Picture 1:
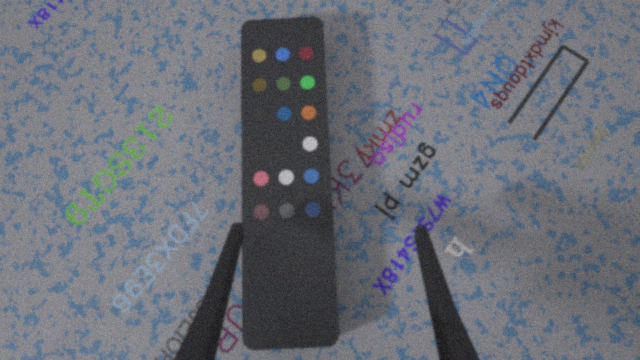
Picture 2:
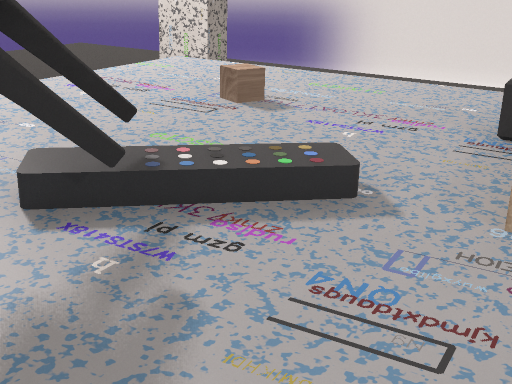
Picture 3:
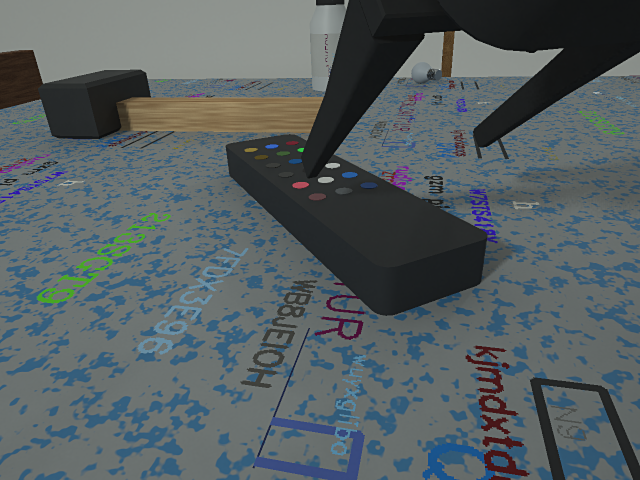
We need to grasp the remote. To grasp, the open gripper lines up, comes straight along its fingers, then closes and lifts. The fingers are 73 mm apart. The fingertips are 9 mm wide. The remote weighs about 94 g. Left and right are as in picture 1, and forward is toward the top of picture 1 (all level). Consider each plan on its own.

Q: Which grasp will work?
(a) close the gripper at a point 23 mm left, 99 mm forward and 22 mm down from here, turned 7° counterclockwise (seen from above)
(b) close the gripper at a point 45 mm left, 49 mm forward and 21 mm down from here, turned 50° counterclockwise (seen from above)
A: (a)

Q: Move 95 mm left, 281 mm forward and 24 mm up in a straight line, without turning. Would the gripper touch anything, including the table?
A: No.

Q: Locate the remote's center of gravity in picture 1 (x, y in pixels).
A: (287, 173)

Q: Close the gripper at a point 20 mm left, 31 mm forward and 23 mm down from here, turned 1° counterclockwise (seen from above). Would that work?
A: Yes.

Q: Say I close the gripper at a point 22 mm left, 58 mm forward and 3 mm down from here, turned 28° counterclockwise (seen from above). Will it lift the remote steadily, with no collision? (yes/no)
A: no

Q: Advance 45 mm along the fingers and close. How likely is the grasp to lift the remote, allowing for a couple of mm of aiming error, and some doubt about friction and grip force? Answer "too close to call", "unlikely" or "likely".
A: unlikely
